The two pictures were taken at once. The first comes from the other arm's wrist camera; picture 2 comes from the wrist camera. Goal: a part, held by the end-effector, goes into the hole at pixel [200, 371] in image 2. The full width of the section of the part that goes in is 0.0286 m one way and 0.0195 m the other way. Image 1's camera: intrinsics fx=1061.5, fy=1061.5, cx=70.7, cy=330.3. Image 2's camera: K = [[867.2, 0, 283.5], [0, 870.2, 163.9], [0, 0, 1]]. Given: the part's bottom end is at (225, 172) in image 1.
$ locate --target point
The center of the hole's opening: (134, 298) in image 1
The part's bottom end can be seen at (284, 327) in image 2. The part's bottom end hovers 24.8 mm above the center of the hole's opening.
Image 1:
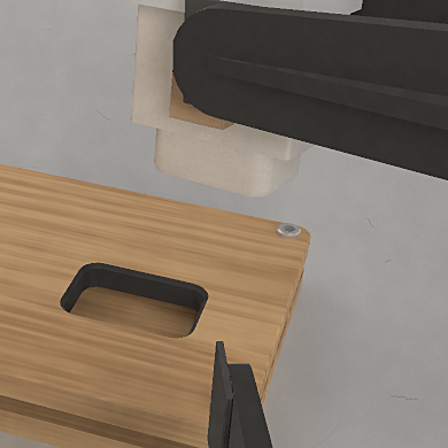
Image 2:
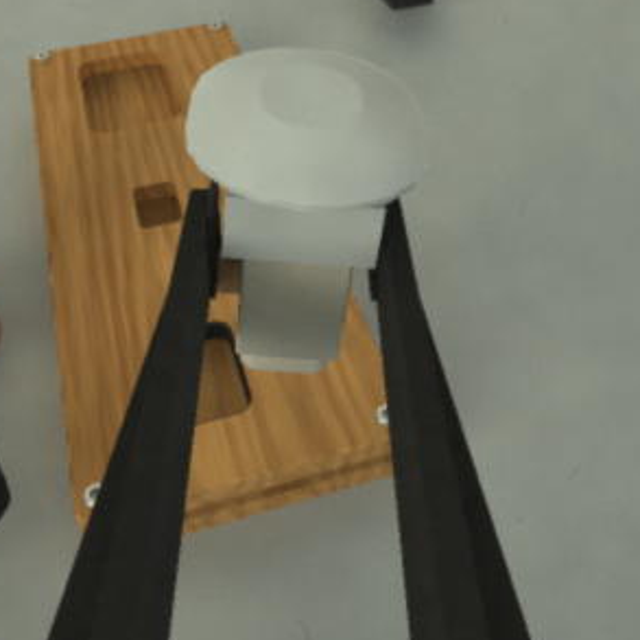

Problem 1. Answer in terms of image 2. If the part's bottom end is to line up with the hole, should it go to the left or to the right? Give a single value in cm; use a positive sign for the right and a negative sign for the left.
-2.16

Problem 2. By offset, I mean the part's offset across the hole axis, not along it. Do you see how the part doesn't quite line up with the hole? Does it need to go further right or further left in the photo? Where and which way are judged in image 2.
It needs to go further left.

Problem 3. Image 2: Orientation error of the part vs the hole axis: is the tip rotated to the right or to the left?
Left

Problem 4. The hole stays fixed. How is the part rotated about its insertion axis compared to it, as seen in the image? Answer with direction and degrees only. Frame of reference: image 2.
clockwise 16.9 degrees

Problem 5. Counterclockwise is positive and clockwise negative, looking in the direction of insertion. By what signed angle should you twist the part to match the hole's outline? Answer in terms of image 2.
+16.9°

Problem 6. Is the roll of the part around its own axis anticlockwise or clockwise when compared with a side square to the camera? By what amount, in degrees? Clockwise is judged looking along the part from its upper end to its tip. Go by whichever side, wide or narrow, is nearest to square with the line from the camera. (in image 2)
3.7° anticlockwise

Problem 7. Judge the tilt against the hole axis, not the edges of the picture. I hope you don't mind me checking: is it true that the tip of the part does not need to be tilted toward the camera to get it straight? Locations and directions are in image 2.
Yes

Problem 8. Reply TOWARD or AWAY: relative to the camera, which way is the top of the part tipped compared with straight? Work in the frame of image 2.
AWAY

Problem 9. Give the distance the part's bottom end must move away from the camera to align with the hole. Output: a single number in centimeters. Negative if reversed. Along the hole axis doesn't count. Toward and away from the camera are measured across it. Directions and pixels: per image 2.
1.00

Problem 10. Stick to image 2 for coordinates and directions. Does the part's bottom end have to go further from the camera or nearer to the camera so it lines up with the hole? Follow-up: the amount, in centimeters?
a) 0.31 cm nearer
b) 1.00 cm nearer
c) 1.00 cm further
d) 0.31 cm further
c

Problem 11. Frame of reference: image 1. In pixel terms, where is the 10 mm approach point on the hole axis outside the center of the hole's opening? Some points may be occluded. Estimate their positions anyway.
(138, 261)

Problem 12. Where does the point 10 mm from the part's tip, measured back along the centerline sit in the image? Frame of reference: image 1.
(229, 129)

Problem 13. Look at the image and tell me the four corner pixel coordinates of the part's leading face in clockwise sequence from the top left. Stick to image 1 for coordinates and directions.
(151, 169), (193, 148), (299, 176), (260, 199)

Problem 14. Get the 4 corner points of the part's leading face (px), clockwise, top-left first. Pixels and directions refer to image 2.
(247, 284), (323, 290), (325, 374), (241, 368)

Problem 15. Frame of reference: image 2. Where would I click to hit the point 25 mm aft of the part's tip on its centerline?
(293, 243)

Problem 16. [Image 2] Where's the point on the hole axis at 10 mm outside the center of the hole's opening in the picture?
(196, 346)

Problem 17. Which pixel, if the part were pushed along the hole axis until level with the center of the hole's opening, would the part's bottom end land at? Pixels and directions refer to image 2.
(288, 392)

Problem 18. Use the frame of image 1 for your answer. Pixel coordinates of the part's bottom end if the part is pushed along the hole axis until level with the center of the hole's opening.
(212, 265)

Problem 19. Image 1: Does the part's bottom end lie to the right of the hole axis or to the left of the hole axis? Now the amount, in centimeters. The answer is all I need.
1.68 cm right

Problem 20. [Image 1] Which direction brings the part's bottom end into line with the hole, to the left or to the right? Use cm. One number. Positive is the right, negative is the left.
-1.68

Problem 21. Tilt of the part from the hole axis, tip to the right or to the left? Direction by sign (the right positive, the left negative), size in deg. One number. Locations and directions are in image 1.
1.2
